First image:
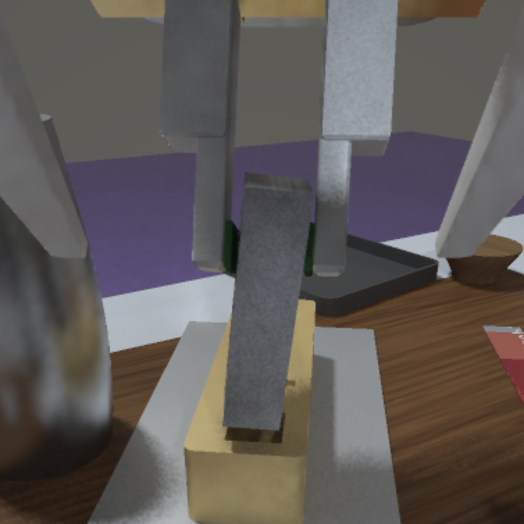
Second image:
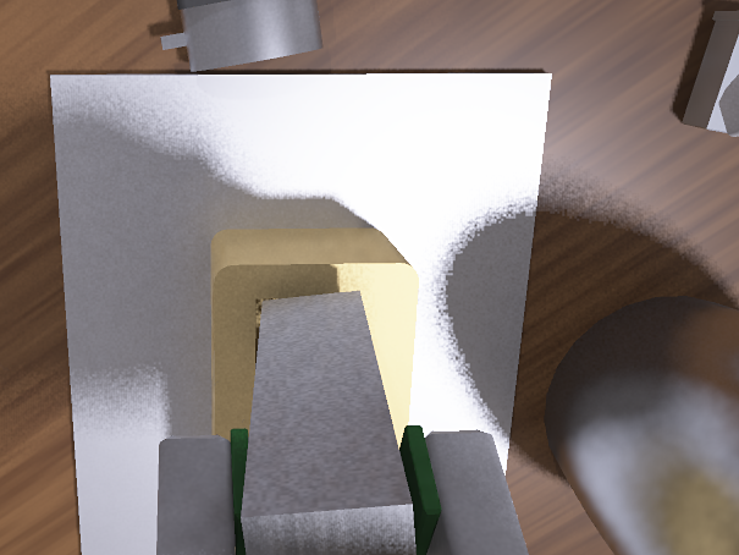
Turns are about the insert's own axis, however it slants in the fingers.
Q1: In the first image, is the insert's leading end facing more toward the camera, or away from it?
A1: Away
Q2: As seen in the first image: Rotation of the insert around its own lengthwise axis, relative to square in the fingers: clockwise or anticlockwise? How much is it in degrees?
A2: Anticlockwise, 7.5°
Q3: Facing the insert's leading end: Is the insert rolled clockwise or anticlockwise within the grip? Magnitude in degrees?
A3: Clockwise, 7.5°
